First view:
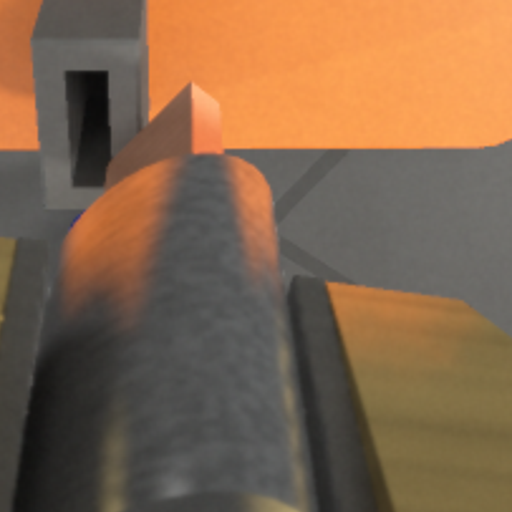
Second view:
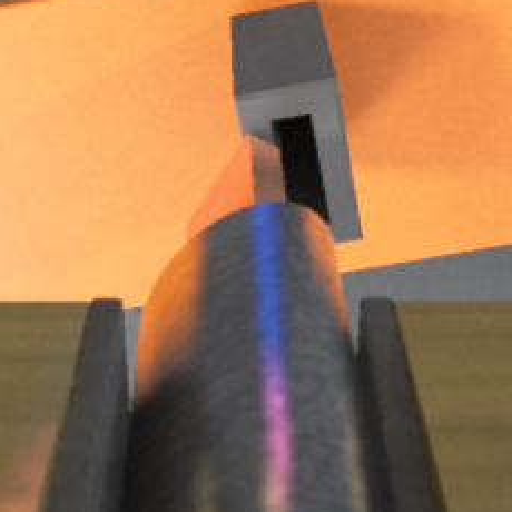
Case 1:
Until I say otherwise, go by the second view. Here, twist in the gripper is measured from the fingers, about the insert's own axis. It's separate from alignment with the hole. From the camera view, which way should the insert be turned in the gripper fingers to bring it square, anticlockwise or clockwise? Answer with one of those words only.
anticlockwise
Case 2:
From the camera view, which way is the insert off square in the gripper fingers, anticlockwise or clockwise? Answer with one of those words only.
clockwise
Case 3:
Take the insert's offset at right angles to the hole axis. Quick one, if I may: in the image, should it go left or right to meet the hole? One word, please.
right
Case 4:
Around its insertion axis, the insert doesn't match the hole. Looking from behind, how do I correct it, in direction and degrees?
Counter-clockwise by 42°
